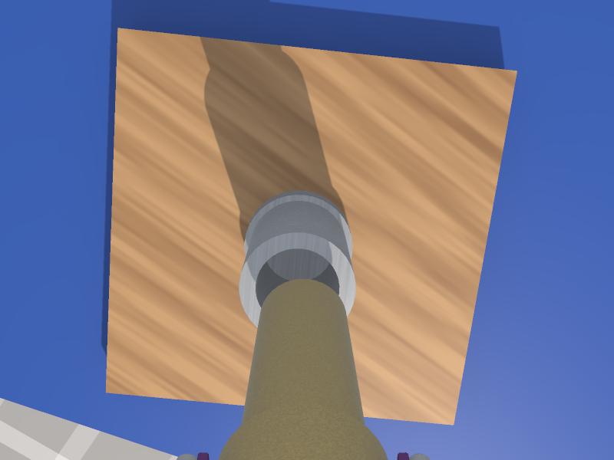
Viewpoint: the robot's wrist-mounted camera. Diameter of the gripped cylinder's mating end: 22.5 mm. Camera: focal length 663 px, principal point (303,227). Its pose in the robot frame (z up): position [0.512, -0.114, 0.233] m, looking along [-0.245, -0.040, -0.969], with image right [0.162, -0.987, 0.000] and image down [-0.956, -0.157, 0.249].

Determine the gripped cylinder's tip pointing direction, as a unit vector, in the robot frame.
[0.00, 0.00, -1.00]

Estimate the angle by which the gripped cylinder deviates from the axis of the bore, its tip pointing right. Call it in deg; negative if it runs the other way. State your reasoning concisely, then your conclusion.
Tip at (303,320)
50 mm back along its center line: (303,424)
If it were straight, that would be at (303,424)
The difference has a component of 0.0 px right
At about 5.42 px/mm, that's 0.0 / 5.42 = 0.0 mm
Its tail end leans asin(0.0 / 50) = 0° that way
Answer: 0

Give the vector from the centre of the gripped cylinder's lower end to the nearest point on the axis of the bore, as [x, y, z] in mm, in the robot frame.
[4.0, 2.2, 0.0]

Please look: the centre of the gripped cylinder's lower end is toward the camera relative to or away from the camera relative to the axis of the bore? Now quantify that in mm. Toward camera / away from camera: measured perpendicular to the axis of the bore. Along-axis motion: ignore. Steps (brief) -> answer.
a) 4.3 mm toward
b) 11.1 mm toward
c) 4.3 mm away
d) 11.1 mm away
Tip at (303,320), bore at (297,288)
Gap along the axis ≈ 11.9 mm
Pushed straight in, it lands at (303,303)
Its miss has a component of 14.6 px away from the camera
Scale that way ≈ 3.43 px/mm
Offset = 14.6 / 3.43 = 4.3 mm
Answer: c

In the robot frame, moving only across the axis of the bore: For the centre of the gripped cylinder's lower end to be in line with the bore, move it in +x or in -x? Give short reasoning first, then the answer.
Move right ≈ -1.6 mm, along [0.15, -0.99, 0.00]
Move away from the camera ≈ -4.3 mm, along [-0.99, -0.15, 0.00]
x: -1.6 × 0.15 + -4.3 × -0.99 = 4.0 mm
Answer: +x

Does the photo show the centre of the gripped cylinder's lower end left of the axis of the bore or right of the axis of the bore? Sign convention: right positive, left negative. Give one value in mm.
+1.6

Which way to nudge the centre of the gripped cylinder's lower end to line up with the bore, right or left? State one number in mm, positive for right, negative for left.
-1.6

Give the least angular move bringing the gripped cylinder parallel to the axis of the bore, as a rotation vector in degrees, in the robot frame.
[0, 0, 0]

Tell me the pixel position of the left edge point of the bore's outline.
(255,288)

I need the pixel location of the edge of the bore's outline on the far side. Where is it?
(297,327)

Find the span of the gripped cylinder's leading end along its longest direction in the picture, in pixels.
87 px

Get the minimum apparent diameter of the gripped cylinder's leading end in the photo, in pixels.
81 px

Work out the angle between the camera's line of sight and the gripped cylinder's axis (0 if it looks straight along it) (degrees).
22 degrees

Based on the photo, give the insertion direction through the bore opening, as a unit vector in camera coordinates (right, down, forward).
[0.00, -0.25, 0.97]

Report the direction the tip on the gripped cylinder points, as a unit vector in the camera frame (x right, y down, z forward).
[0.00, -0.25, 0.97]

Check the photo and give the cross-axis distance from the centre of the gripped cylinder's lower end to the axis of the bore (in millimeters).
4.6 mm
